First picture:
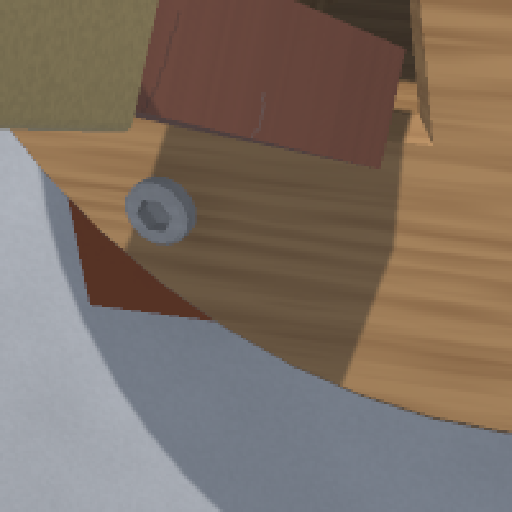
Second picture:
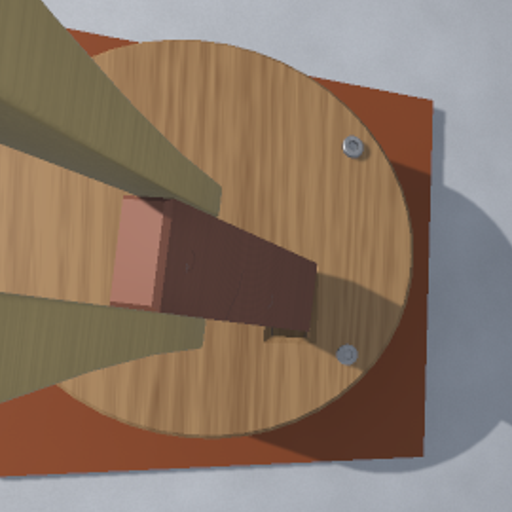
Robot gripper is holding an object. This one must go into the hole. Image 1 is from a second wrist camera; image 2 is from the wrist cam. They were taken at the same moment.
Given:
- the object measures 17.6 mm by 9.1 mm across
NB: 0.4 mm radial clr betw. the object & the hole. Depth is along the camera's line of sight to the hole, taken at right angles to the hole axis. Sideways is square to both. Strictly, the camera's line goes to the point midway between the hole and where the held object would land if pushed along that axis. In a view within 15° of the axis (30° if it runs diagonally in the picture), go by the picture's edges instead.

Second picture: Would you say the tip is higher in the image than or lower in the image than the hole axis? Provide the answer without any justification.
higher

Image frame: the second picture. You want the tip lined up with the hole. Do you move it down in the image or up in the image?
down

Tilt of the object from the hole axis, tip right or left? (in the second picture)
right

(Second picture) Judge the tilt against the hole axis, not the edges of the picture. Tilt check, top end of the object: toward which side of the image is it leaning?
Left

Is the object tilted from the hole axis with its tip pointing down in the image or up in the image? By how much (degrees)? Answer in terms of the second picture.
2° down

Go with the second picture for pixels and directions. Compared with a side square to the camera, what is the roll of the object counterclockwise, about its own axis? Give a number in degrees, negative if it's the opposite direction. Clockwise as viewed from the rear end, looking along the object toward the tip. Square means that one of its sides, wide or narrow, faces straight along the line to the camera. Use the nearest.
9

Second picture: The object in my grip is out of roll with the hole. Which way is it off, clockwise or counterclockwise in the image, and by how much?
Clockwise, by 6°.

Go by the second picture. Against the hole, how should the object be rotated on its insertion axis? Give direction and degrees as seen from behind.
Anticlockwise 6°

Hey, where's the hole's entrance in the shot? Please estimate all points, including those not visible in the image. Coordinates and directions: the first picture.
[293, 51]

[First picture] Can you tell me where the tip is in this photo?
[290, 88]

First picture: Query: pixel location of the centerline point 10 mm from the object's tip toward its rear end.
[224, 68]

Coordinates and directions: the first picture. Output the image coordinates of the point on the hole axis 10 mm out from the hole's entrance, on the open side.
[228, 98]

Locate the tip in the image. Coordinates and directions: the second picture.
[298, 296]

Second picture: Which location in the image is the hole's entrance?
[291, 302]

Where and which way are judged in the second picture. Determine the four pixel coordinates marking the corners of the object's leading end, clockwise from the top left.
[289, 264], [315, 267], [307, 328], [281, 325]

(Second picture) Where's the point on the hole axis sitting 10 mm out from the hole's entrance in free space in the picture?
[292, 298]

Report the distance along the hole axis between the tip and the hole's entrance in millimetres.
4 mm

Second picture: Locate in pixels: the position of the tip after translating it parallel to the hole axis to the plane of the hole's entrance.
[297, 297]

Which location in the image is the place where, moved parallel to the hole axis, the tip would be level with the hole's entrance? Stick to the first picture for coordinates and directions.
[311, 72]

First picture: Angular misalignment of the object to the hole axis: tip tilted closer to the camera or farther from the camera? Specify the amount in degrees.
19° farther

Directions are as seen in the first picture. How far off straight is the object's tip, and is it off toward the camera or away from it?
19°, away from the camera
